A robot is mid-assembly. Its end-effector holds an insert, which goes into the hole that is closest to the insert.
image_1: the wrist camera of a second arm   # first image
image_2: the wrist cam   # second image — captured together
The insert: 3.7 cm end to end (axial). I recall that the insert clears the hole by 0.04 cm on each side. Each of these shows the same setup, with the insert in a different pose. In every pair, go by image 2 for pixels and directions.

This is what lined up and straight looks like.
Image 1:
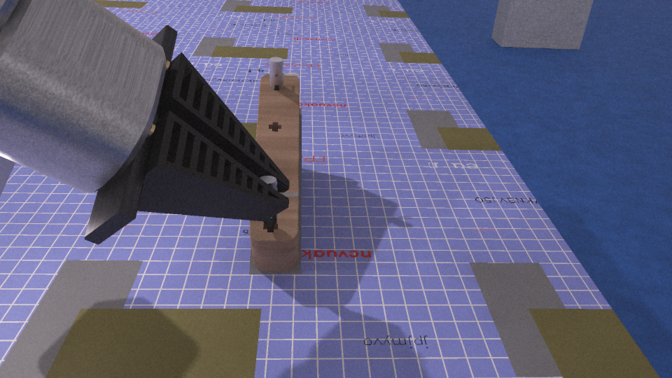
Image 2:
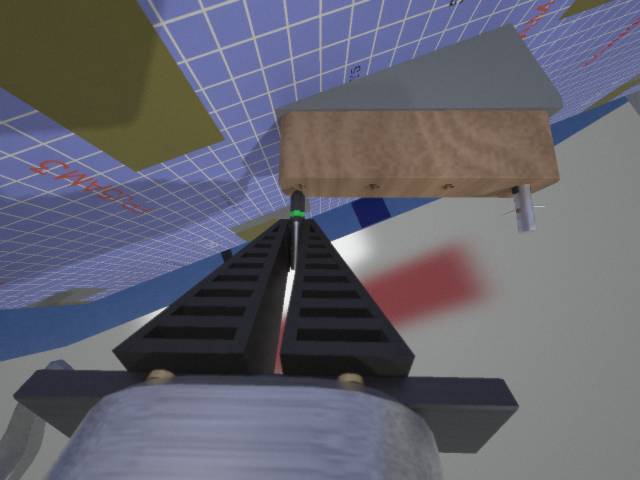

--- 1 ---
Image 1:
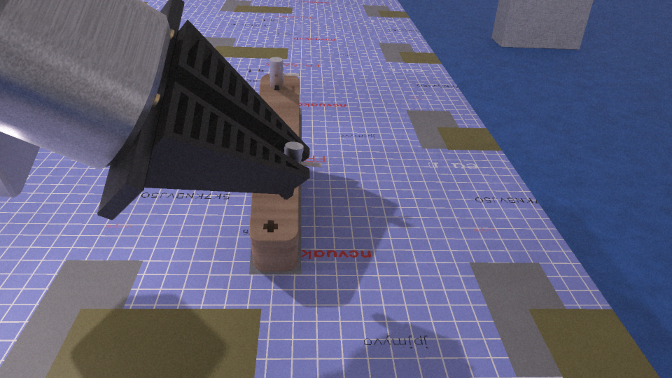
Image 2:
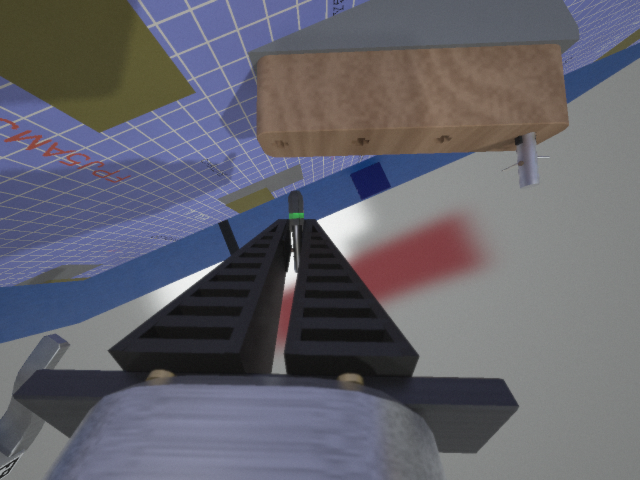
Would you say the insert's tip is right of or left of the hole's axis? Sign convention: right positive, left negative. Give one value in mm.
+6.7

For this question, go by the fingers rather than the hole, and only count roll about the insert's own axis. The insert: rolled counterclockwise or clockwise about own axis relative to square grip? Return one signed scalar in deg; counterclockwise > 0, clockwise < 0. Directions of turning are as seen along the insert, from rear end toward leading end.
0

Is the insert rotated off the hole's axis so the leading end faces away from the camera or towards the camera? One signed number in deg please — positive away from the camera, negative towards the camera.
-6
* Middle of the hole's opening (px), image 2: (279, 144)
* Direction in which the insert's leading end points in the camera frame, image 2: [-0.05, -1.00, -0.03]

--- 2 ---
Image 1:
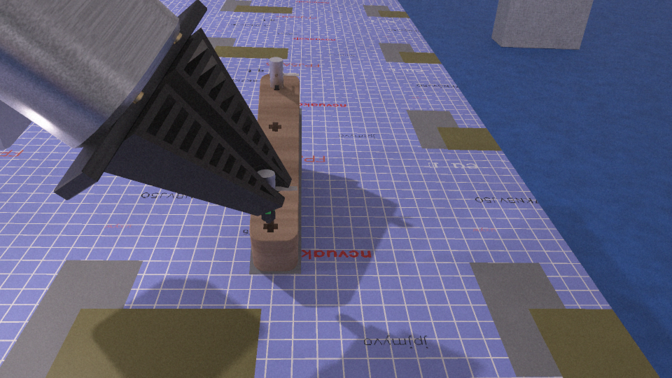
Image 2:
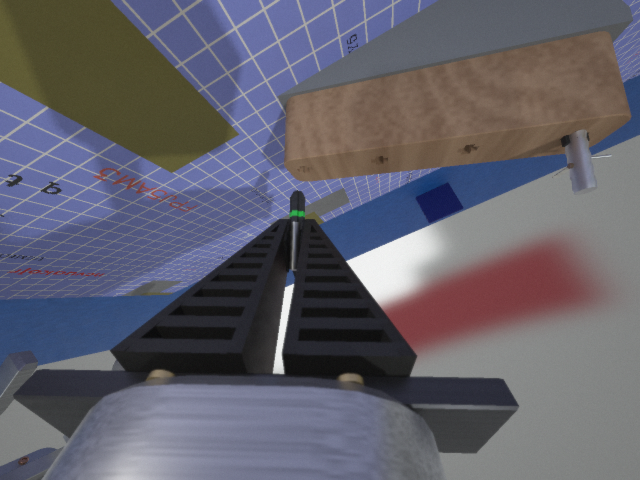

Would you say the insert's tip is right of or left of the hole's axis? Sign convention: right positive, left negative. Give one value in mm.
-3.3

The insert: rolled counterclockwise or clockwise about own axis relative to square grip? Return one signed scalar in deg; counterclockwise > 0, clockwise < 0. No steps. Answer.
+18

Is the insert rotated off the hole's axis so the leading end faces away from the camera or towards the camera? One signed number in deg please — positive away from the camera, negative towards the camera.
0
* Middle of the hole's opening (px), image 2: (305, 169)
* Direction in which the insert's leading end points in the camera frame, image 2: [0.01, -0.98, 0.19]

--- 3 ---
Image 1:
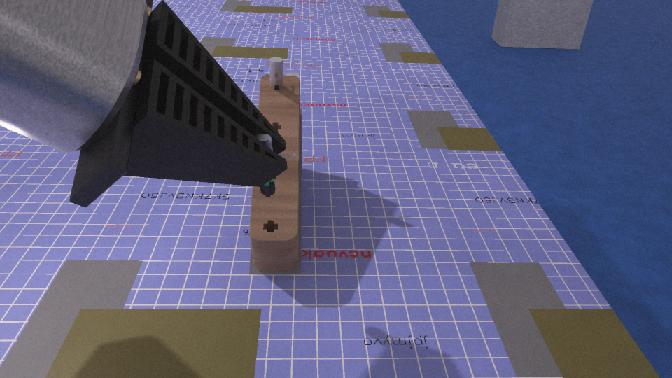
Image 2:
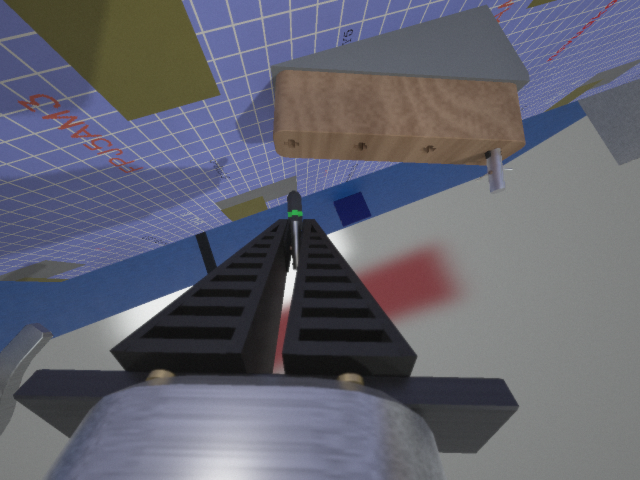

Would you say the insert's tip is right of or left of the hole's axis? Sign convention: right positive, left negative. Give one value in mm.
+2.0

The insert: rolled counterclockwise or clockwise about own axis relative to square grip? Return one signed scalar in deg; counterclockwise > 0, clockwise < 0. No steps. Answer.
-4

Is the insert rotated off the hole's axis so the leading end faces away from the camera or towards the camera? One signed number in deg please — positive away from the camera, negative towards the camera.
+3
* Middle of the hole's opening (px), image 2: (291, 143)
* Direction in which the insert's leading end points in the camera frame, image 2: [-0.07, -0.97, 0.23]

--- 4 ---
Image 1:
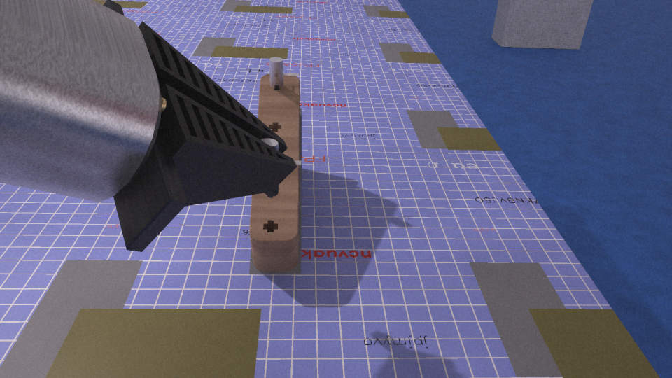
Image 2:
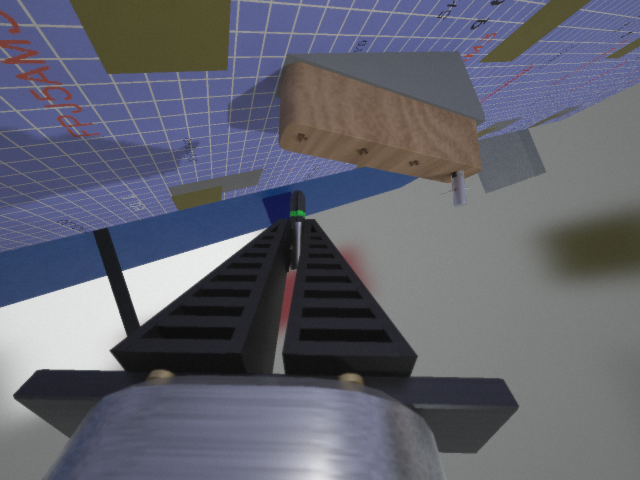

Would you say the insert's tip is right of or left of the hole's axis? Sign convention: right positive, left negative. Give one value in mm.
0.0

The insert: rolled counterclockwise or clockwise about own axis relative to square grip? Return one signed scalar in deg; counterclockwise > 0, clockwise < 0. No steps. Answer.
-28

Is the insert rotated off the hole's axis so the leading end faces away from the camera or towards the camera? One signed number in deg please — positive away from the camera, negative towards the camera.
0
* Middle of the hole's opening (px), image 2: (299, 137)
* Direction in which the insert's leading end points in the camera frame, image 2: [0.01, -0.98, 0.19]
